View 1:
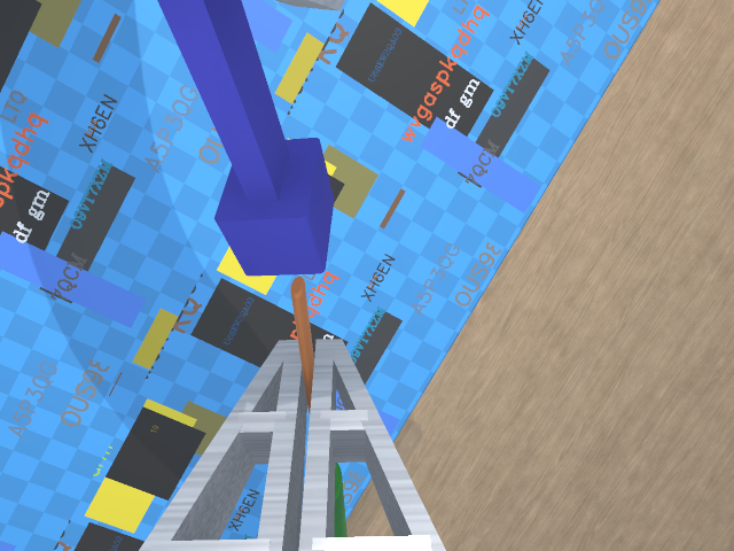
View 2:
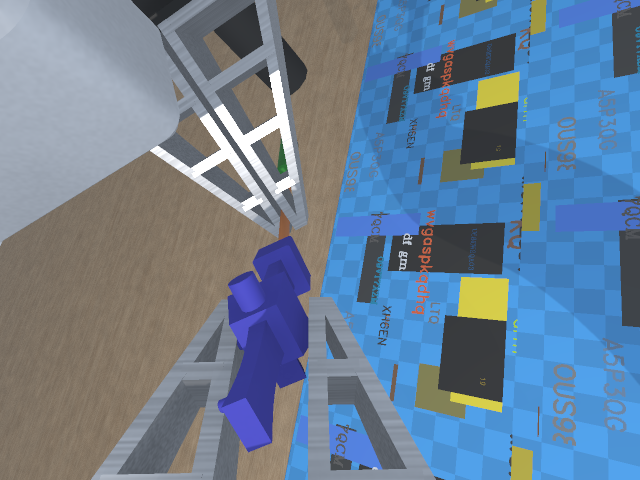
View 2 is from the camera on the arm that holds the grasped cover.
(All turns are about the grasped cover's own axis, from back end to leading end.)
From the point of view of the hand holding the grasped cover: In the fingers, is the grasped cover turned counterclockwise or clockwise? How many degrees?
counterclockwise, 23 degrees
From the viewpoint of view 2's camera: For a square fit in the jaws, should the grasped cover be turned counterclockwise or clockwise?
clockwise
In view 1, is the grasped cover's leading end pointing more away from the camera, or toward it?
away
